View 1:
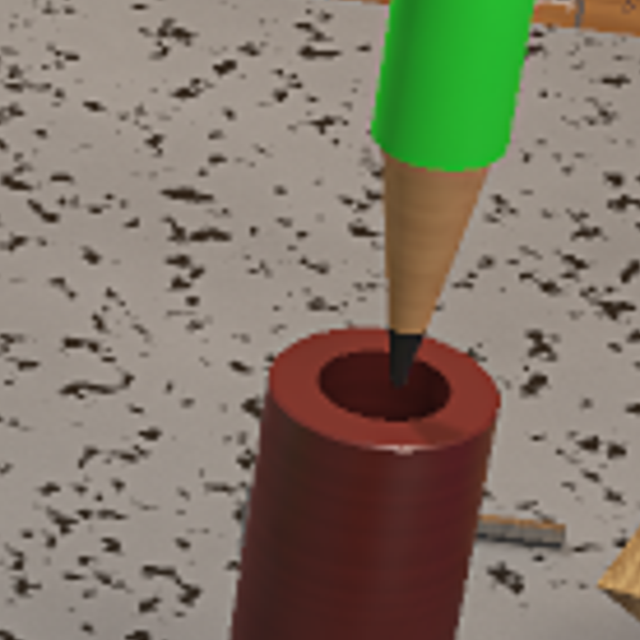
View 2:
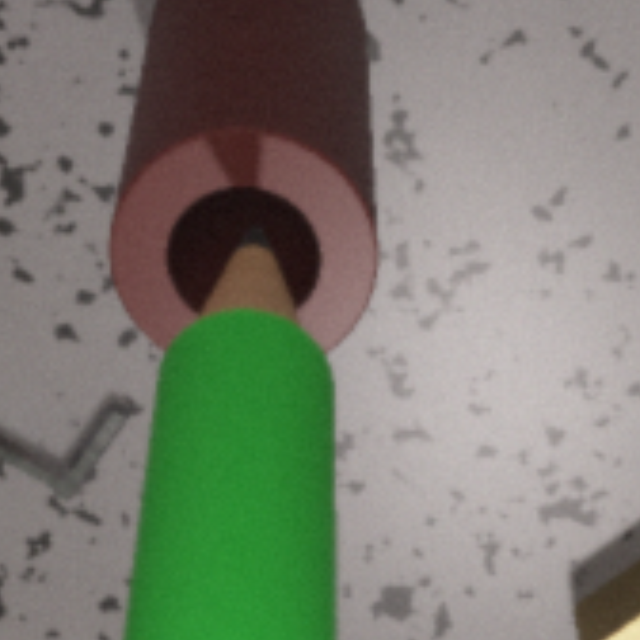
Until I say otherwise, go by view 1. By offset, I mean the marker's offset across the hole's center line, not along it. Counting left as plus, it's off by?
-1.5 mm
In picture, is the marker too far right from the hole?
Yes
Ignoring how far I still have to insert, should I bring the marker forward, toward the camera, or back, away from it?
I should bring it back.
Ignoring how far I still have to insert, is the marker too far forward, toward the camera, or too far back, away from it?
It's too far forward.
